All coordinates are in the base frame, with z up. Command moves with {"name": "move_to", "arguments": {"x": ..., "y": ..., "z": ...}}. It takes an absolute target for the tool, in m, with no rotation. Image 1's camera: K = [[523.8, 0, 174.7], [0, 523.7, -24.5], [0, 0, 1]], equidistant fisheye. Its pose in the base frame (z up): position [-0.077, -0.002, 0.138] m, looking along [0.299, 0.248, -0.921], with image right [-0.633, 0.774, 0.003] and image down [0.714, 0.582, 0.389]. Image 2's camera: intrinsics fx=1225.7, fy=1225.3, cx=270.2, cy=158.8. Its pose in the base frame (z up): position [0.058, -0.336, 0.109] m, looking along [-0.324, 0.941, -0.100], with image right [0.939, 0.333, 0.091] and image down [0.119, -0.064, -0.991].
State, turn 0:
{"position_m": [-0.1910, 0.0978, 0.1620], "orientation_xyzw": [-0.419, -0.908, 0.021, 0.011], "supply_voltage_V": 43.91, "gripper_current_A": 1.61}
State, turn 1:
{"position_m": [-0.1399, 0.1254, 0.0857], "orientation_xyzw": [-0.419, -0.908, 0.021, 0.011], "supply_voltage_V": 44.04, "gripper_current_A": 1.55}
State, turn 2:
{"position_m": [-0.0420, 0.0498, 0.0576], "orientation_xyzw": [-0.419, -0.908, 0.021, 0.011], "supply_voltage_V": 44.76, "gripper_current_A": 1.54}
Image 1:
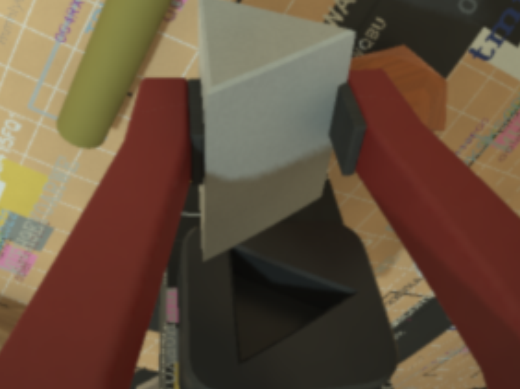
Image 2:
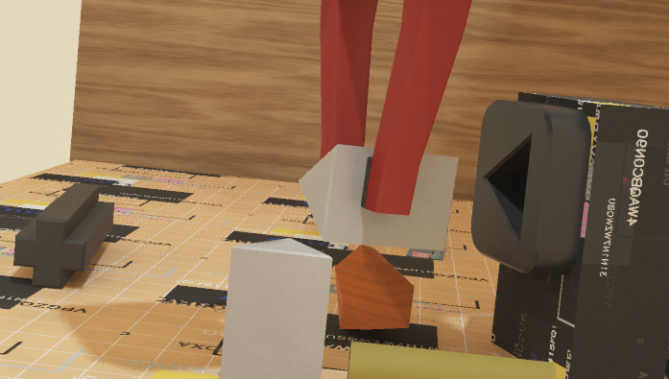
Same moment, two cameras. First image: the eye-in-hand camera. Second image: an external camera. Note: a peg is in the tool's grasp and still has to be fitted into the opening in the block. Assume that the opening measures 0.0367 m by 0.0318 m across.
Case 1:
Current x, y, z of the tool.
[-0.0420, 0.0498, 0.0576]
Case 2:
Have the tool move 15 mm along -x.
{"name": "move_to", "arguments": {"x": -0.0570, "y": 0.0498, "z": 0.0576}}
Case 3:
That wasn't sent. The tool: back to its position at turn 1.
{"name": "move_to", "arguments": {"x": -0.1399, "y": 0.1254, "z": 0.0857}}
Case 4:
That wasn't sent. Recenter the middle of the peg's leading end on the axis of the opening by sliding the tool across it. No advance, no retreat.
{"name": "move_to", "arguments": {"x": -0.0501, "y": 0.0615, "z": 0.0619}}
